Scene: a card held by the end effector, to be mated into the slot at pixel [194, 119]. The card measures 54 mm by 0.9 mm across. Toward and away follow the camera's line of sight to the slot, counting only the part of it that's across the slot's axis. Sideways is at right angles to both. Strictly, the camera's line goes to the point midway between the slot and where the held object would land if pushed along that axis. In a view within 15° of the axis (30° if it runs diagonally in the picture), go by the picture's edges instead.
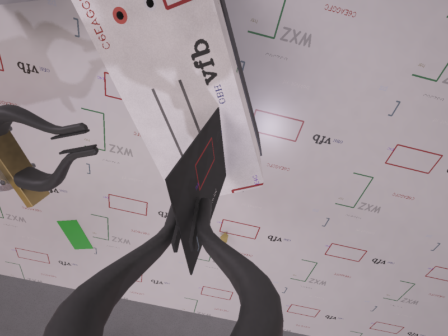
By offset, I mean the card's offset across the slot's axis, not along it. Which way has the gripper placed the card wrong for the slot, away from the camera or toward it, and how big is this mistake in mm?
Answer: Away from the camera, 9.4 mm.
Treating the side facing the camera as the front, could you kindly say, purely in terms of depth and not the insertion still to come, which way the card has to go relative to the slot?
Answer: Toward the front
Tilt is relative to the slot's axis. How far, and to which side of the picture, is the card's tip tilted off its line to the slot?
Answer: 6° to the right
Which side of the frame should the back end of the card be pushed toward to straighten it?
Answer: Right
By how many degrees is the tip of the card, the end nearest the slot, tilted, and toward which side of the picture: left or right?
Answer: 6° to the right
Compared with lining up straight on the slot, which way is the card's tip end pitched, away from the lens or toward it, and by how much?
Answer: Toward the lens, 4°
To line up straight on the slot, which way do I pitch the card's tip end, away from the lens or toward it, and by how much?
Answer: Away from the lens, 4°
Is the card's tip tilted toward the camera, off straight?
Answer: Yes.
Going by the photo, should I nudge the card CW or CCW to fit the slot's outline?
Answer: Nudge it 12° CCW.
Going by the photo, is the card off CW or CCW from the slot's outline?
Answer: It's off 12° CW.
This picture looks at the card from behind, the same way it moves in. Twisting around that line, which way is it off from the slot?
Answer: Clockwise.
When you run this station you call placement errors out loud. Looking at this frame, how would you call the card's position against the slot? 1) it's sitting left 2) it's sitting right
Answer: 2
